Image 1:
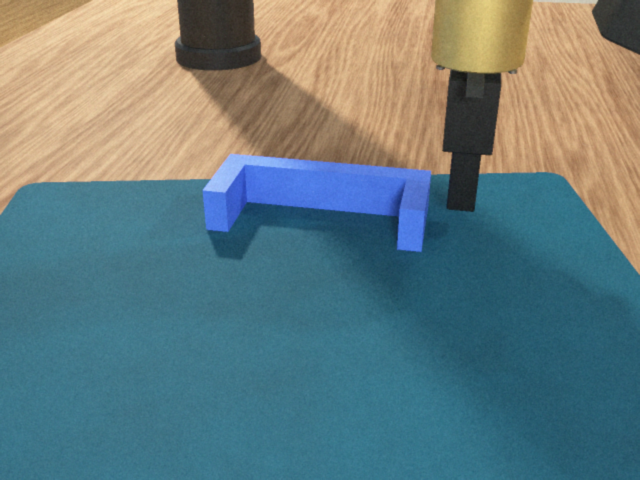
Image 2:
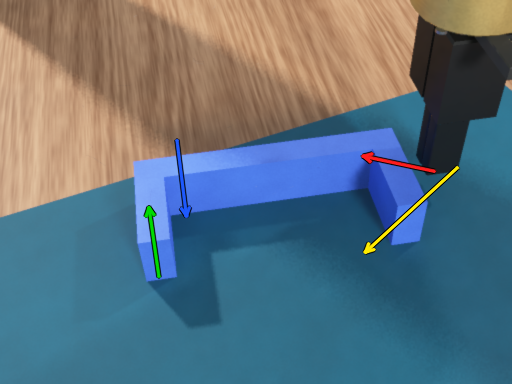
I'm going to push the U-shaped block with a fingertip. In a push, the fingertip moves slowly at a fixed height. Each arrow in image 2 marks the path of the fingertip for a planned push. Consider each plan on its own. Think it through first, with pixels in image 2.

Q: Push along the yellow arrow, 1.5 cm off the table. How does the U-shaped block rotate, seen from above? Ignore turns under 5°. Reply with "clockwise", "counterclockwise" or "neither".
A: Center of mass: [271, 187]
Path: [457, 167] to [365, 252]
Looking along the push, its line passes 6.1 cm left of the center of mass.
Pushing on the left turns it clockwise.
Answer: clockwise

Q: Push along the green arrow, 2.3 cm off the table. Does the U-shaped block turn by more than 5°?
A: Center of mass: [271, 187]
Path: [158, 276] to [148, 207]
Looking along the push, its line passes 6.2 cm left of the center of mass.
Pushing on the left turns it clockwise.
Answer: Yes.
